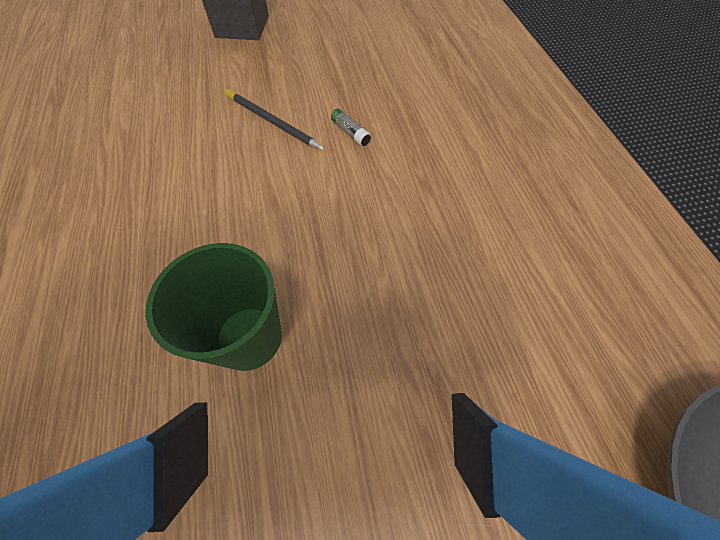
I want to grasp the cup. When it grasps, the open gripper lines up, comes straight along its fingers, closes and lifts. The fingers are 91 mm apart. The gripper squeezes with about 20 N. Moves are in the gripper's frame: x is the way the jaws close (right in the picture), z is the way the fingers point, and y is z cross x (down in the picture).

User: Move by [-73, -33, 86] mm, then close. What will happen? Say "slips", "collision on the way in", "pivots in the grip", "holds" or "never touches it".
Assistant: holds

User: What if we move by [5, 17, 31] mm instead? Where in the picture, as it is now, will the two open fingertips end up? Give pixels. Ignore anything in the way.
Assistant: [247, 447] and [446, 439]

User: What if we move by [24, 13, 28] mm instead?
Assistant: [288, 438] and [489, 431]

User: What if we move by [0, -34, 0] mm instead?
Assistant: [207, 347] and [448, 339]

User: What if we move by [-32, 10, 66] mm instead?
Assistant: [199, 408] and [364, 402]

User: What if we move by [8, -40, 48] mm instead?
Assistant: [261, 319] and [438, 313]

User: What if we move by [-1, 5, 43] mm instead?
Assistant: [241, 412] and [426, 406]

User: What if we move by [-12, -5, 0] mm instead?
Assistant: [174, 427] and [419, 418]
